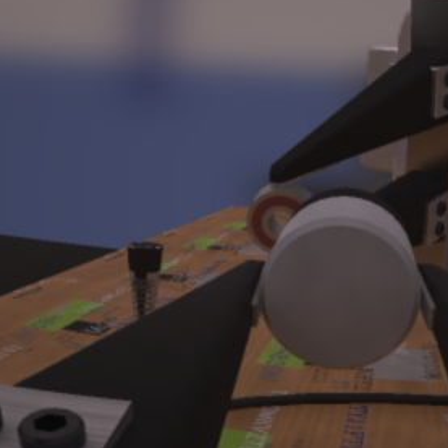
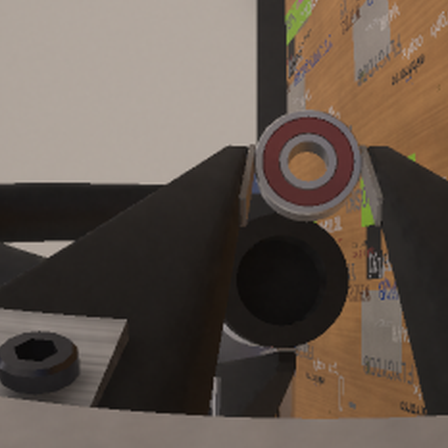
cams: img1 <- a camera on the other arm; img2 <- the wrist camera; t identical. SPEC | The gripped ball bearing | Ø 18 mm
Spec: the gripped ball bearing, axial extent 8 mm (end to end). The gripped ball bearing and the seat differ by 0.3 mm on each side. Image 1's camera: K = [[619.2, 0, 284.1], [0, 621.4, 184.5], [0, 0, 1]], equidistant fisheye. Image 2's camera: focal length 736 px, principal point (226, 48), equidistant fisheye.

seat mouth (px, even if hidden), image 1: (345, 252)
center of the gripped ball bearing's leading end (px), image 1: (280, 224)
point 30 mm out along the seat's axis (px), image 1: (348, 221)
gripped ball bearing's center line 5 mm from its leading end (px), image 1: (283, 216)
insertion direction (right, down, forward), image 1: [-0.13, 0.16, -0.98]
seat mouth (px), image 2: (282, 280)
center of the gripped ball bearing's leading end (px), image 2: (307, 171)
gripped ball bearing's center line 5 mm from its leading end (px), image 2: (307, 164)
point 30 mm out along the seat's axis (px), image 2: (311, 265)
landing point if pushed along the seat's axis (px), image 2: (284, 197)
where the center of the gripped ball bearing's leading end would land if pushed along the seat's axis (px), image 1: (265, 249)

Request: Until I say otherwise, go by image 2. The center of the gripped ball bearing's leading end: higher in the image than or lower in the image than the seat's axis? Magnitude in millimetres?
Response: higher, 17.2 mm

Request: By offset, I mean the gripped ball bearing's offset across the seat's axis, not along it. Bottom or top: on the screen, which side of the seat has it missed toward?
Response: top

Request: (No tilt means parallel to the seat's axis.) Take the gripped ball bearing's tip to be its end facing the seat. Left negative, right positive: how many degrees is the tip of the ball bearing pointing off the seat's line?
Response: 9°

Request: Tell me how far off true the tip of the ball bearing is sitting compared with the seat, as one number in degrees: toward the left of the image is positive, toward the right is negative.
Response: -9°

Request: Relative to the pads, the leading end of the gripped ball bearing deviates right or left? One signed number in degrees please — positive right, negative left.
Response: 0
